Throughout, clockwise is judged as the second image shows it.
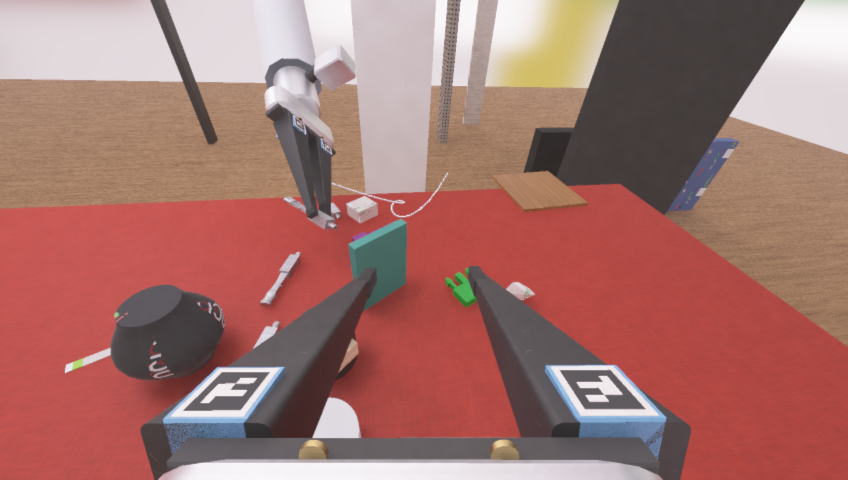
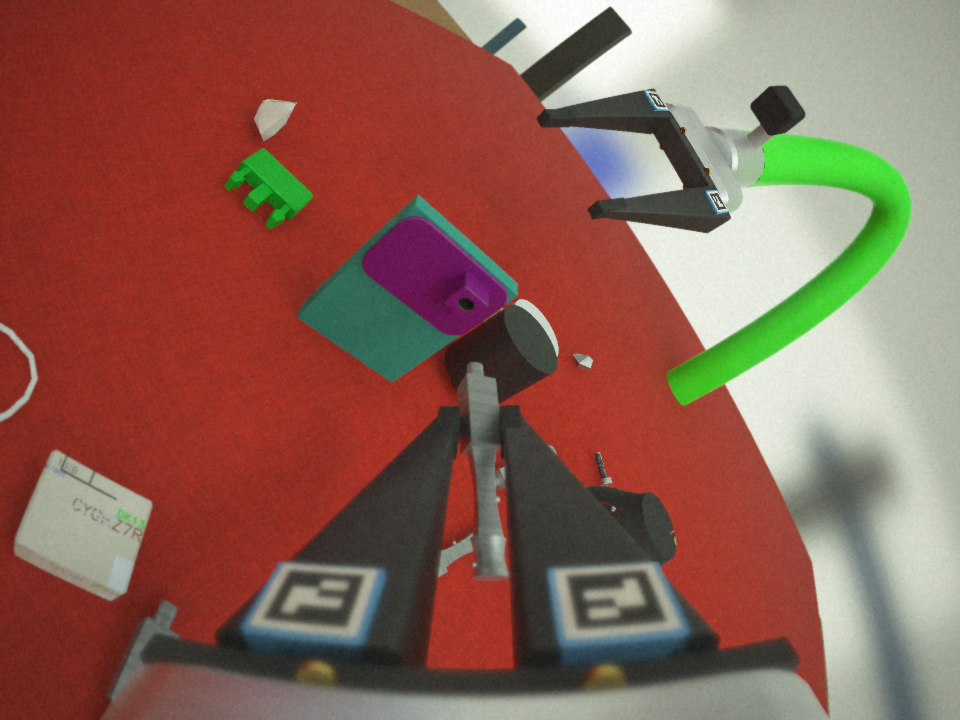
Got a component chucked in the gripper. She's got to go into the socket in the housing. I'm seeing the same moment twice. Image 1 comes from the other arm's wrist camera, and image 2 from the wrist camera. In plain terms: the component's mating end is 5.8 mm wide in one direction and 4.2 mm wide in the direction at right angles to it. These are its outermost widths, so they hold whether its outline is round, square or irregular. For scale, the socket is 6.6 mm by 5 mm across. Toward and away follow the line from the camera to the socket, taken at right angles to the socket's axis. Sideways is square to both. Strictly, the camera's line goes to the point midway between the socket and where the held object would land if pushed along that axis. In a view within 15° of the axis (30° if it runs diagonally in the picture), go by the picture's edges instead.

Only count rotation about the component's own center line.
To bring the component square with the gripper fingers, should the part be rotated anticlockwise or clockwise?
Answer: anticlockwise

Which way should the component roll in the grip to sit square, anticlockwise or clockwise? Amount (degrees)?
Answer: anticlockwise, 24°

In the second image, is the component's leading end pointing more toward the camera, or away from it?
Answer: away
